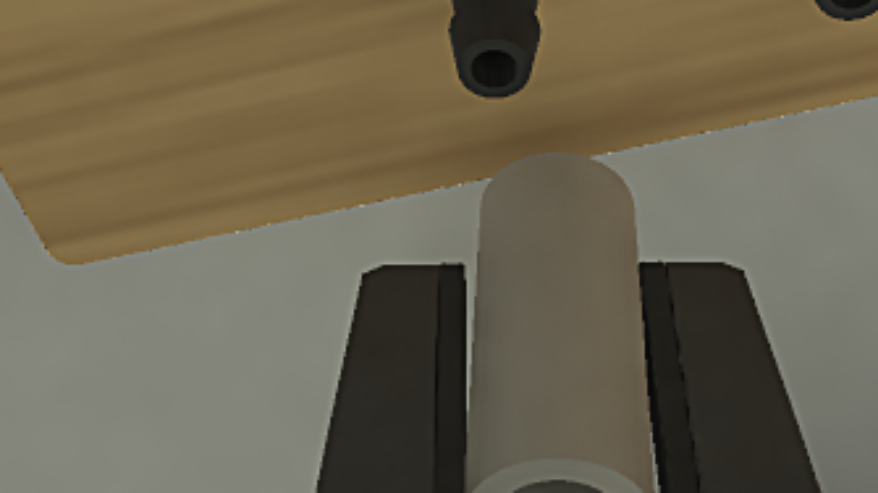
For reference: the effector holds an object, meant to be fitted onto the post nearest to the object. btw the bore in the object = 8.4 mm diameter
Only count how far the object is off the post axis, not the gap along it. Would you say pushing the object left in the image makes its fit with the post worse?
No
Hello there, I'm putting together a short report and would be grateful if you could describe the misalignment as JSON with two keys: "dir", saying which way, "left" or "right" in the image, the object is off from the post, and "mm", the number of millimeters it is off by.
{"dir": "right", "mm": 4.9}
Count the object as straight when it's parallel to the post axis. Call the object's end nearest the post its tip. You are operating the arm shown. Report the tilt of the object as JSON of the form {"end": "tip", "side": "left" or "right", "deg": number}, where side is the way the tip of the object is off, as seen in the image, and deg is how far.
{"end": "tip", "side": "right", "deg": 2}
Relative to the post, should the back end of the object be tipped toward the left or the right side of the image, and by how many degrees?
Toward the right side, 2 degrees
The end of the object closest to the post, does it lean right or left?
It leans right.
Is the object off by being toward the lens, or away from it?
Away from the lens, 7.0 mm.
